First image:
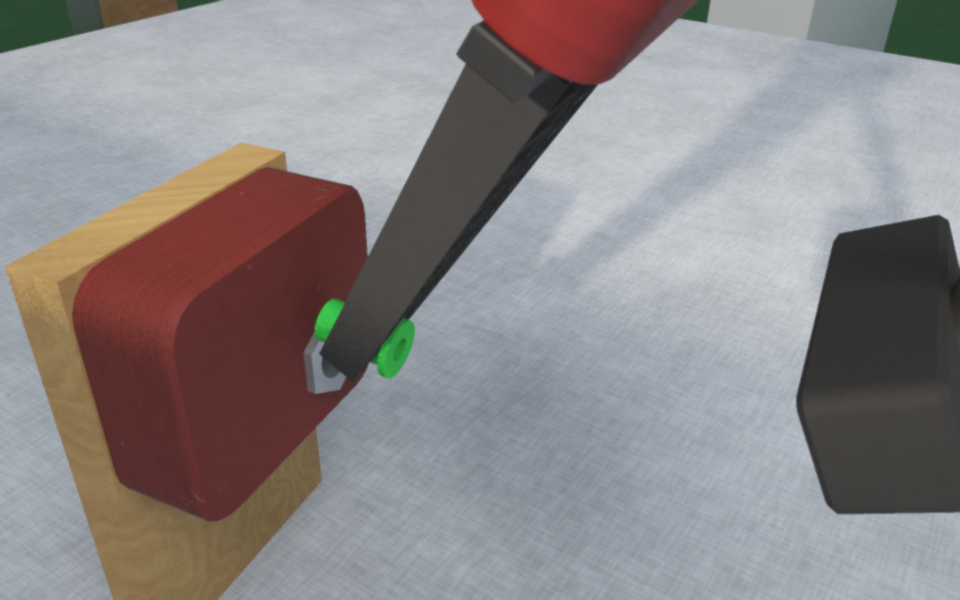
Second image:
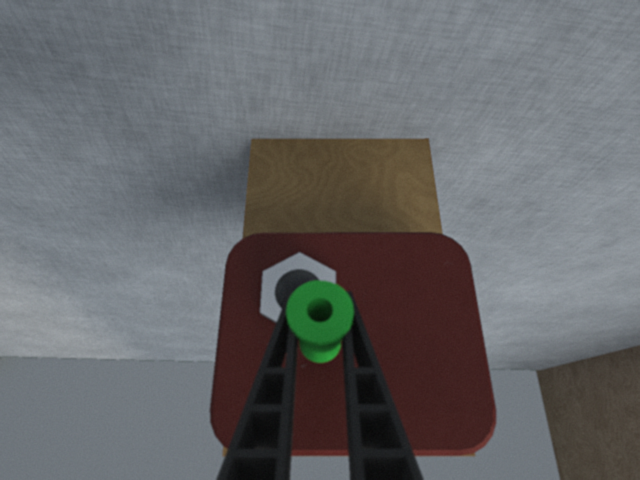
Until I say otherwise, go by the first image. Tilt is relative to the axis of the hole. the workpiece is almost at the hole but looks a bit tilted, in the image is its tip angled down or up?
its tip is angled up.

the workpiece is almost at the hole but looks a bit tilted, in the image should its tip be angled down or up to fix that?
its tip should be angled down.

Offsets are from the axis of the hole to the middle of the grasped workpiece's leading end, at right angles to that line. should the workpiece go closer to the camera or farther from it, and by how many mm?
farther from the camera, 16 mm

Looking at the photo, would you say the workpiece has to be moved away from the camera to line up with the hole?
Yes

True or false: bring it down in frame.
True

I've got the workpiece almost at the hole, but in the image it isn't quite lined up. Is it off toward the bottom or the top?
top

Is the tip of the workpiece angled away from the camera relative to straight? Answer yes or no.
no

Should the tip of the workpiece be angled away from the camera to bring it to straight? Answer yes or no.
yes
